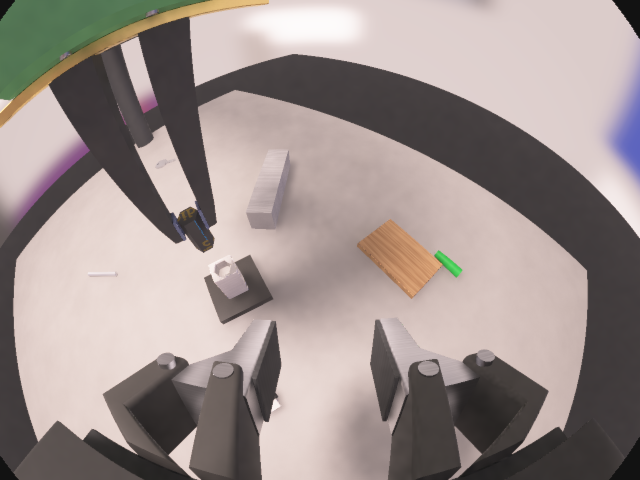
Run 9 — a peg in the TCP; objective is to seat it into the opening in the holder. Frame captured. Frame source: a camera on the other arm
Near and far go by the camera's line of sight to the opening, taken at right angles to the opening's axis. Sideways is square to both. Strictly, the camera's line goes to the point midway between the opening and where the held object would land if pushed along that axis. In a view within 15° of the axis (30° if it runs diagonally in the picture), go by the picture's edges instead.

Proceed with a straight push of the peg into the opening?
No. Turn the peg 2.2° clockwise, as seen from its tail end. Then guide it straight in.
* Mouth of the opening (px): (222, 268)
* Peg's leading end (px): (205, 243)
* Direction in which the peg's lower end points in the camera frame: [0.02, 0.56, 0.83]
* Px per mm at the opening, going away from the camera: 0.9
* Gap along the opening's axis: 37.8 mm
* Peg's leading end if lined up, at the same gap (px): (205, 243)
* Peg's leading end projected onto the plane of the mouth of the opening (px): (222, 268)
